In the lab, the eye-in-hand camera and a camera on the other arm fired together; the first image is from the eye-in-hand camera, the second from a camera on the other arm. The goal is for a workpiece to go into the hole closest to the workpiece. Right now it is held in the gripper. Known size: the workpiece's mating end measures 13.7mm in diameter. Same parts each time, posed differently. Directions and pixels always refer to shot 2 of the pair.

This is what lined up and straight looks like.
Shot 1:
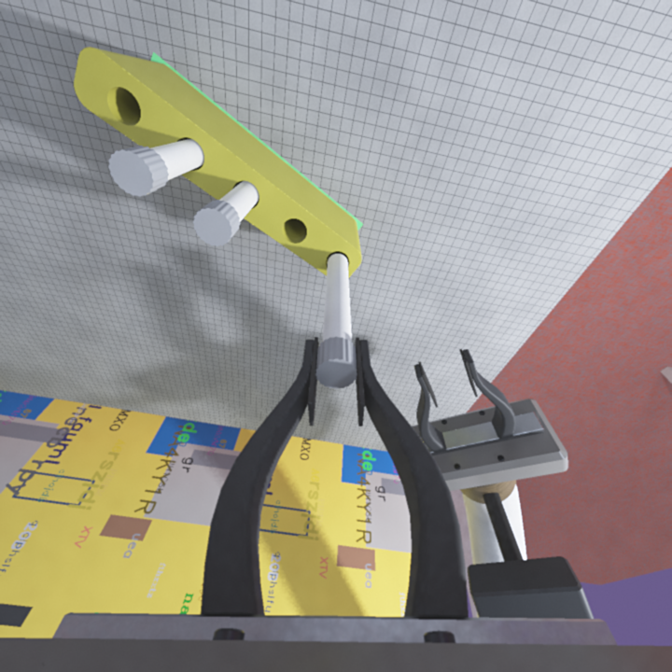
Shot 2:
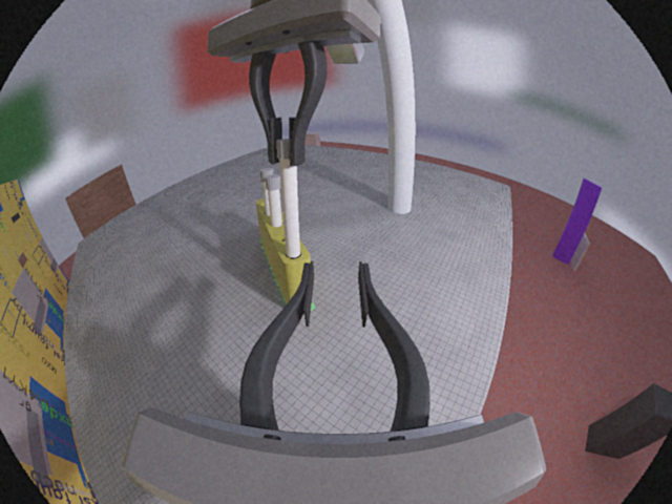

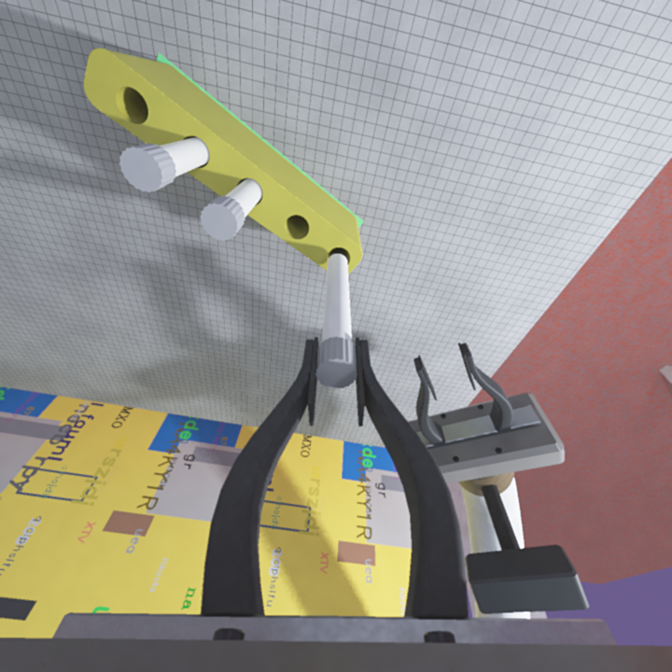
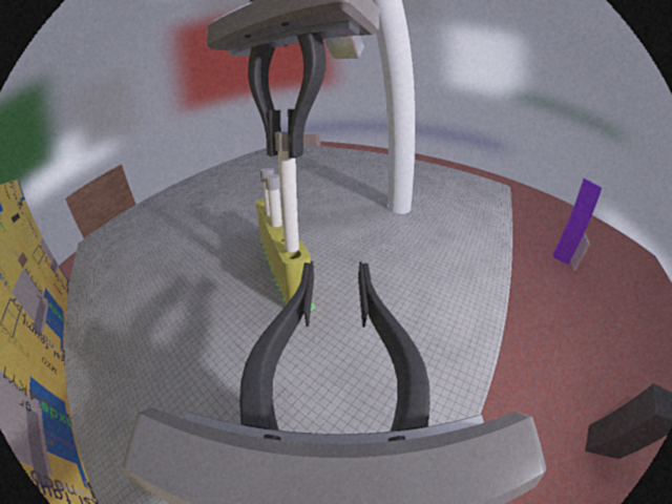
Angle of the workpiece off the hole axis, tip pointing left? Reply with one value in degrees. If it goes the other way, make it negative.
0

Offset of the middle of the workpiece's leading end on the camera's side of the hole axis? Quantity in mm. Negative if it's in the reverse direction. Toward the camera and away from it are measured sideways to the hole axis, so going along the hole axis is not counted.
-0.4

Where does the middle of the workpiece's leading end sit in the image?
(291, 248)

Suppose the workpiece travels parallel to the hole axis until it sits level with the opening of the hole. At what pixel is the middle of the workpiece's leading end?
(292, 254)

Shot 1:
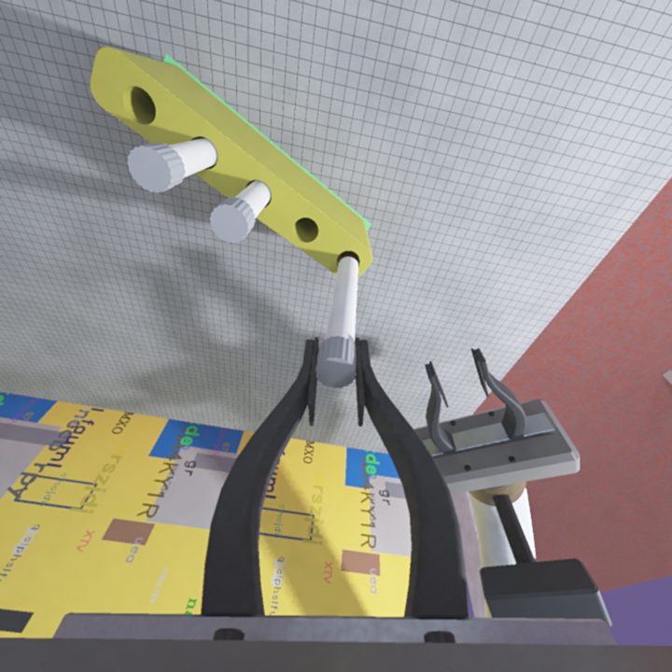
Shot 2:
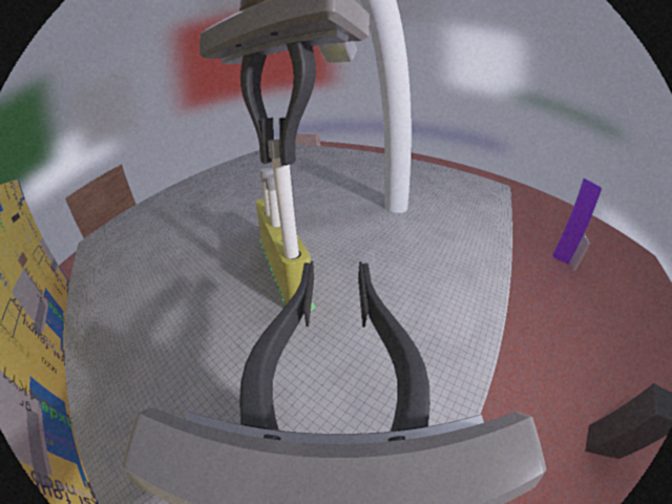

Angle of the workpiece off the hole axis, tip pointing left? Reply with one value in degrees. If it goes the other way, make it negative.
-3

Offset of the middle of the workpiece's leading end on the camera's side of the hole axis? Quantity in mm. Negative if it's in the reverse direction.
2.1

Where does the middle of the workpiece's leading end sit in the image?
(291, 255)

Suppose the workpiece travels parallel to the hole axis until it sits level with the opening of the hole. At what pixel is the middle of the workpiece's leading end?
(291, 255)

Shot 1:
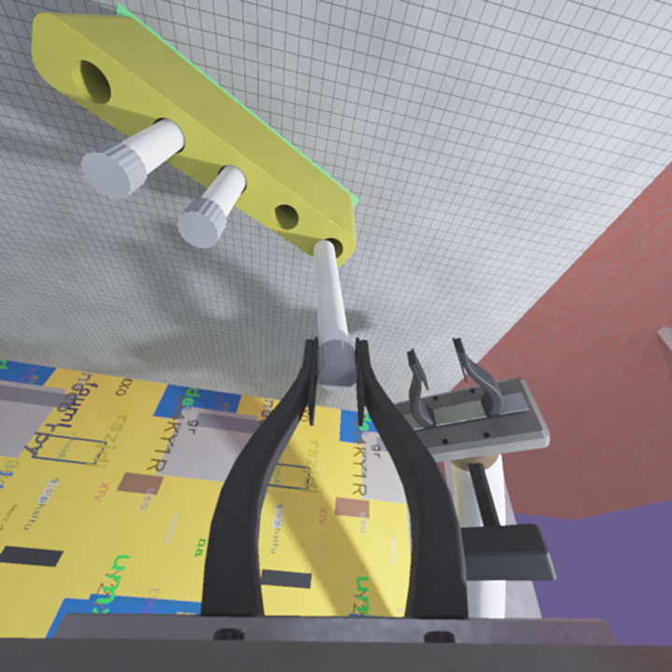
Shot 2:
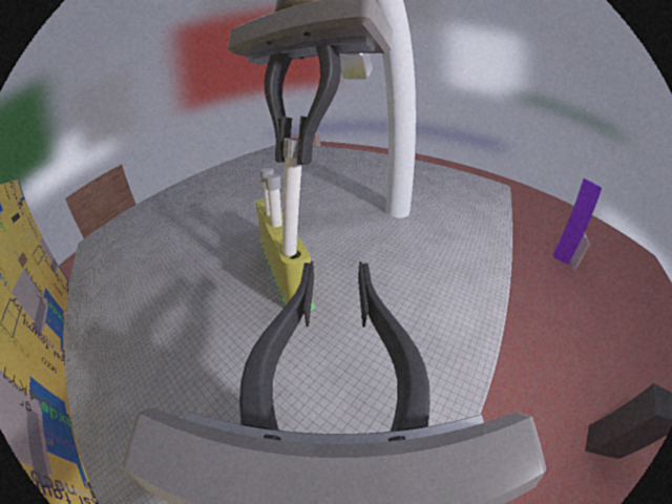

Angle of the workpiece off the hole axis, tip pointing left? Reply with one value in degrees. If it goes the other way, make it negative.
5

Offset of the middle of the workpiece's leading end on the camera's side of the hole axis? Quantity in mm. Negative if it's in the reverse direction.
-3.3

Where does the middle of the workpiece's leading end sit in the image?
(289, 252)

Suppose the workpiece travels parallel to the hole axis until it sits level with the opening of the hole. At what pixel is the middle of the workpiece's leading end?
(289, 252)

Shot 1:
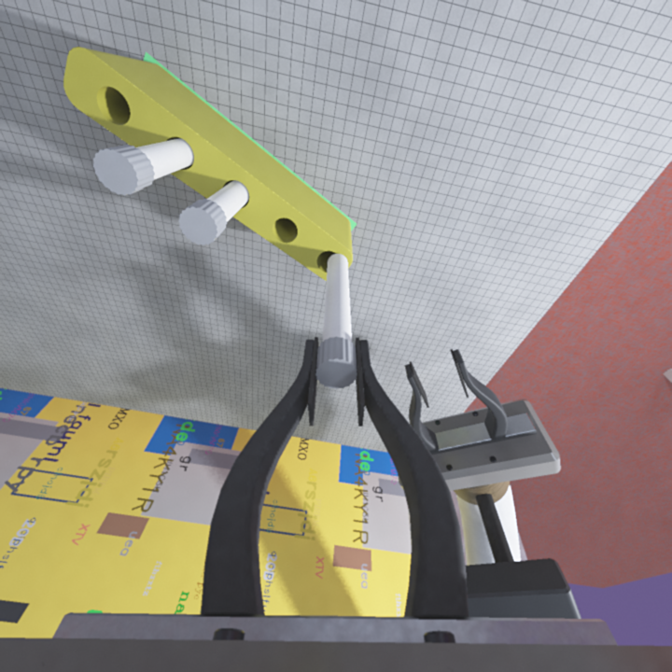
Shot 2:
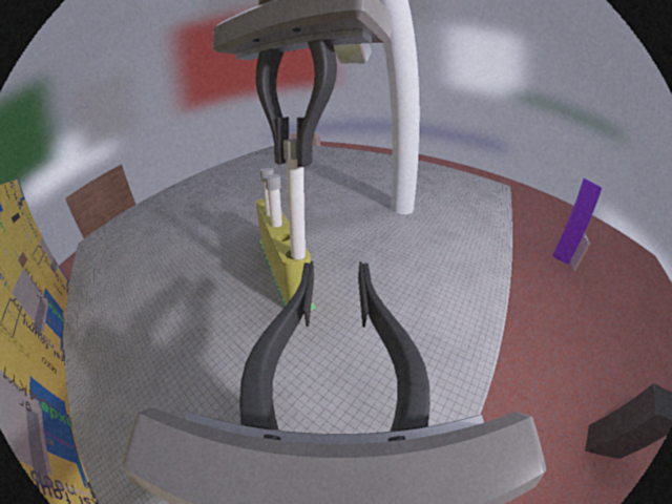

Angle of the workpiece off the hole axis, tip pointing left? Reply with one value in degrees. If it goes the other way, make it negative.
0

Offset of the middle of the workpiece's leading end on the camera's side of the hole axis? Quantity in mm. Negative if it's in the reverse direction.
3.9

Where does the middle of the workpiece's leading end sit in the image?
(298, 256)

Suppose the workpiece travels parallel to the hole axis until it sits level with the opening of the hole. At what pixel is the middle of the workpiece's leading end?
(298, 256)

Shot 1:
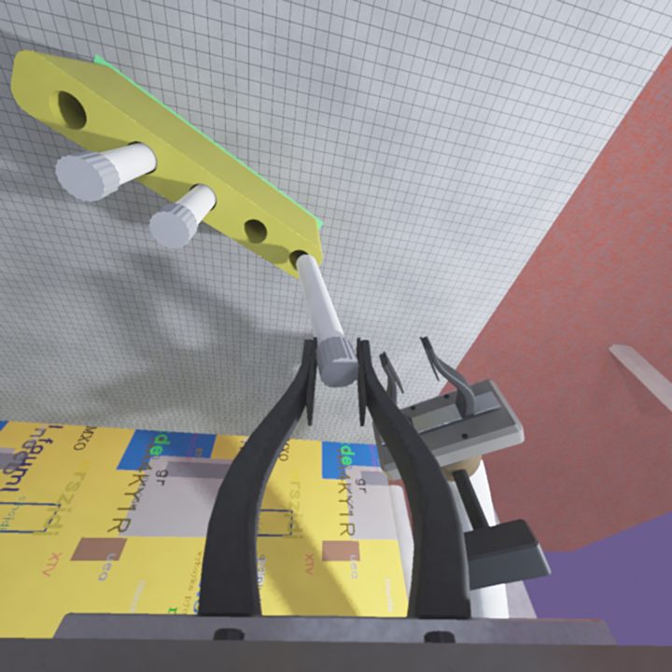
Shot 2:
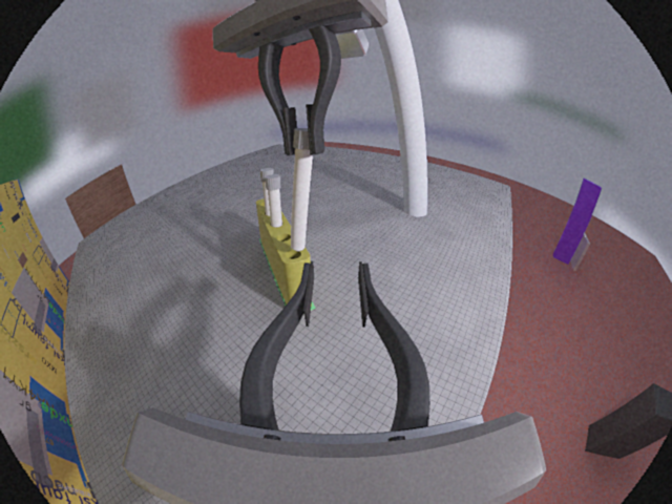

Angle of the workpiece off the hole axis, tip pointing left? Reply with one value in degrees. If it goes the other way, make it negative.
5

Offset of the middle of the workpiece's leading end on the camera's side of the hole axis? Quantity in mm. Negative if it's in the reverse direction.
1.4

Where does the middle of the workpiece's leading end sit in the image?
(297, 246)

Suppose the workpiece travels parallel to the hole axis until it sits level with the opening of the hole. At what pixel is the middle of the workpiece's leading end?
(298, 254)
